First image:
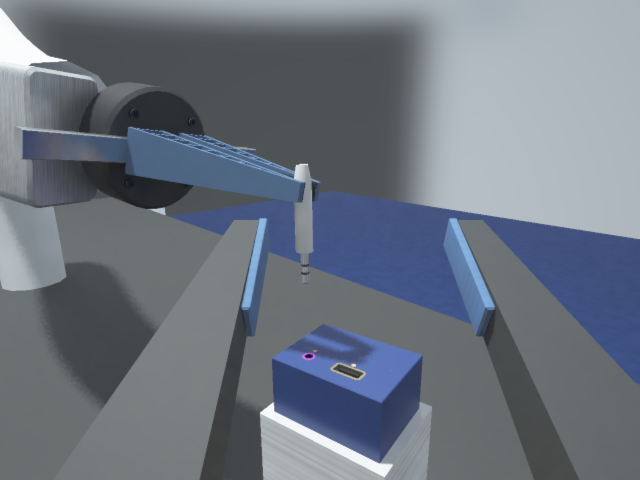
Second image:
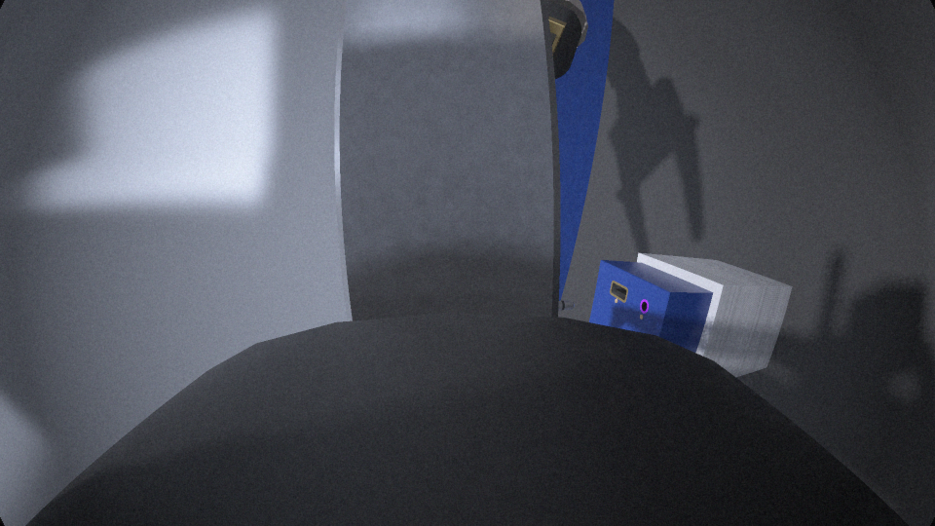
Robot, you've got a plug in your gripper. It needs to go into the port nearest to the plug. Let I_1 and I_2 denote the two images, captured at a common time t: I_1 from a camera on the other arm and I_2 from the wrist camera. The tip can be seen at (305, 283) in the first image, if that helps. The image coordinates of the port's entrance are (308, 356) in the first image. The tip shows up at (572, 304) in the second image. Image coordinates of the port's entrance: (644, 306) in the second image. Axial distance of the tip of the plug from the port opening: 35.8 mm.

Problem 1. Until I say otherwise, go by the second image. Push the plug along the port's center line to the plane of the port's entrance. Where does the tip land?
(645, 304)
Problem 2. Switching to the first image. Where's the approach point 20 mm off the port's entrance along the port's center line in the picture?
(308, 316)
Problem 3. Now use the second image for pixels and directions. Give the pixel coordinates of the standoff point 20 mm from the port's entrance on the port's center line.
(606, 306)
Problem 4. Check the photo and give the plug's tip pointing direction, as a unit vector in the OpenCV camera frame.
[0.98, 0.00, 0.19]
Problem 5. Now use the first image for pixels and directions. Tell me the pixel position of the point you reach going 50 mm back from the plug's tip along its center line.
(302, 165)
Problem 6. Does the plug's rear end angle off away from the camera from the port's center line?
Yes
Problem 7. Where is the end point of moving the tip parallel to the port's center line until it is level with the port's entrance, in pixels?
(306, 356)
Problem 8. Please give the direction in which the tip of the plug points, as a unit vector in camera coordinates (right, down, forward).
[0.02, 0.98, 0.21]
